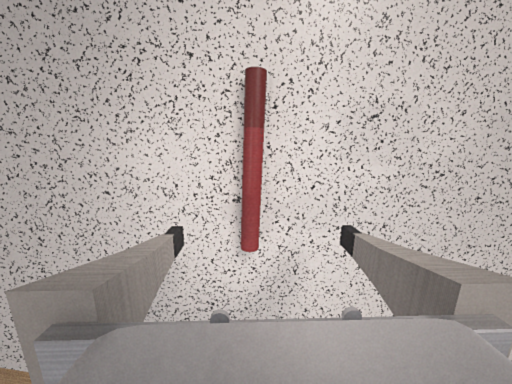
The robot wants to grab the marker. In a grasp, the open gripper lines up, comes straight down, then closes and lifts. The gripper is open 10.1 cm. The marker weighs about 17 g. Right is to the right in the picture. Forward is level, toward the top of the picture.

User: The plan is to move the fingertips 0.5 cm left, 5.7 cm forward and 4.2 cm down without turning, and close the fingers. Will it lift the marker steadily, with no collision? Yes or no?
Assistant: Yes

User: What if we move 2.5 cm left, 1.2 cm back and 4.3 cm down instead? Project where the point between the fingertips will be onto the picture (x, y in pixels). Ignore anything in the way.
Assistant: (230, 227)

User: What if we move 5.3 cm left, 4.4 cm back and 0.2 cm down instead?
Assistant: (186, 294)

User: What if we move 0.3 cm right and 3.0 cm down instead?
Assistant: (264, 219)

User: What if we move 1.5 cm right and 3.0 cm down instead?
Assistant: (278, 218)
